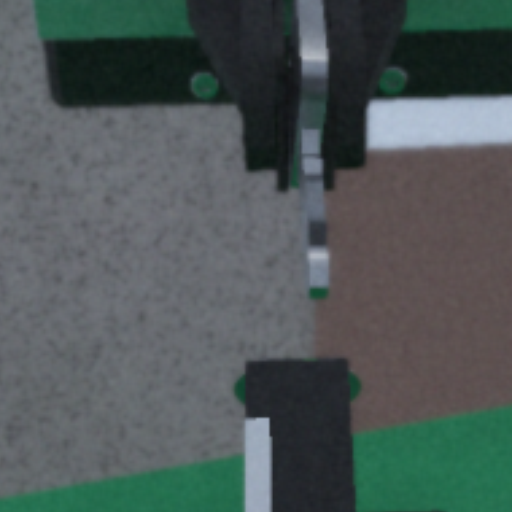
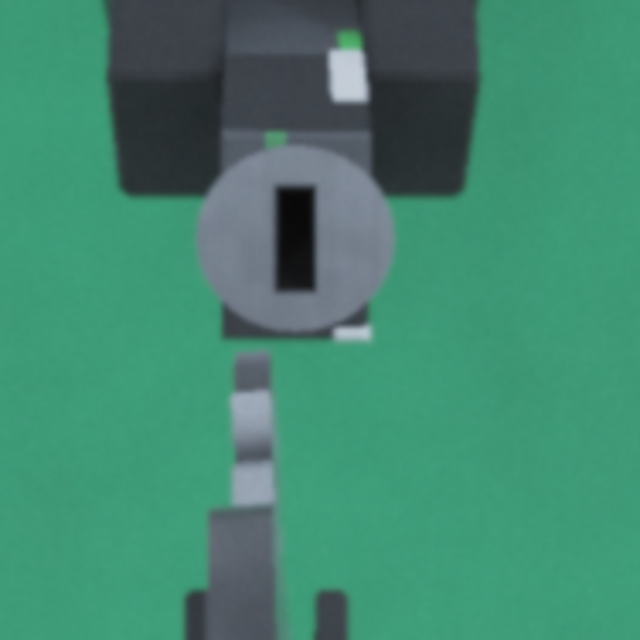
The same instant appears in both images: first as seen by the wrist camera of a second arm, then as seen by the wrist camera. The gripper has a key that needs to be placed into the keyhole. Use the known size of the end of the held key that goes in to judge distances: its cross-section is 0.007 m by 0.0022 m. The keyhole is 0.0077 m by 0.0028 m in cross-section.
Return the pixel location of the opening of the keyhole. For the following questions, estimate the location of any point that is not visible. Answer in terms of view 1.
(297, 389)

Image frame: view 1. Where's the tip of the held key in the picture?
(318, 293)

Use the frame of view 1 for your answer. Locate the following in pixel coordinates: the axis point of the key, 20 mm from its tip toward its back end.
(309, 164)

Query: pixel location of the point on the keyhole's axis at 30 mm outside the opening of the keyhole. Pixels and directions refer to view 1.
(291, 153)

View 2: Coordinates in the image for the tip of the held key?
(254, 366)

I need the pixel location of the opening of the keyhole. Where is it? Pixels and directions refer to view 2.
(295, 238)

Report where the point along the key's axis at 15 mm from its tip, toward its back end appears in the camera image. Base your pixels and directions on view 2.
(257, 528)

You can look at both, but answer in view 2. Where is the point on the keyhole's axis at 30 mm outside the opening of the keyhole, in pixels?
(300, 468)

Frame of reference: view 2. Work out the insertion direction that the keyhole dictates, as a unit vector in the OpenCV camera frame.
[0.00, -0.18, 0.98]

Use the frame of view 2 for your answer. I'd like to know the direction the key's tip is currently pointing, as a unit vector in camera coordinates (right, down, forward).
[-0.02, -0.32, 0.95]

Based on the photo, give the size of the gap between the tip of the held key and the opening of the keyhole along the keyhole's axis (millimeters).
13

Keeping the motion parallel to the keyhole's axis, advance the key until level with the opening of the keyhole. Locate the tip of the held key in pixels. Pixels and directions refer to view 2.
(256, 277)

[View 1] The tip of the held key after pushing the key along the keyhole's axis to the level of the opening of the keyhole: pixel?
(322, 400)

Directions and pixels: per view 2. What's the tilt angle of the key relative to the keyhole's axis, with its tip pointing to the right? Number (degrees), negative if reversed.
-1

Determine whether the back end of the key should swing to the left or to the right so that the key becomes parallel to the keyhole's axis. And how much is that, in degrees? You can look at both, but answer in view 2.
1 degree left

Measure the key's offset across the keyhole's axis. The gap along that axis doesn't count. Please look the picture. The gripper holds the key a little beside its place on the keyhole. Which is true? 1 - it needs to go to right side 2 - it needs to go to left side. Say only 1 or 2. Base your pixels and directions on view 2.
1

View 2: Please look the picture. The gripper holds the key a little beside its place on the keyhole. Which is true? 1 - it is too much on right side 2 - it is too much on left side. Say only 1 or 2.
2

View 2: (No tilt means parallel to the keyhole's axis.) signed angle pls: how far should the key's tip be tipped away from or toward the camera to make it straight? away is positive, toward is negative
+8°

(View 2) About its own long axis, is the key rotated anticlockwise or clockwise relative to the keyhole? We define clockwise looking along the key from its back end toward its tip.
anticlockwise

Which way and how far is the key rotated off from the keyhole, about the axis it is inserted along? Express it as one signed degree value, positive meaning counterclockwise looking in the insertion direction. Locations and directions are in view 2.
+6°

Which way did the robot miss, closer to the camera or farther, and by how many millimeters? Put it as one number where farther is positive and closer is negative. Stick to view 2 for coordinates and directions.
+3 mm

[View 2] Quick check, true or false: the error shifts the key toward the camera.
False

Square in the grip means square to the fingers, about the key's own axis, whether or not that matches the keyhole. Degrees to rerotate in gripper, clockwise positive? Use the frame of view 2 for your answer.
+5°
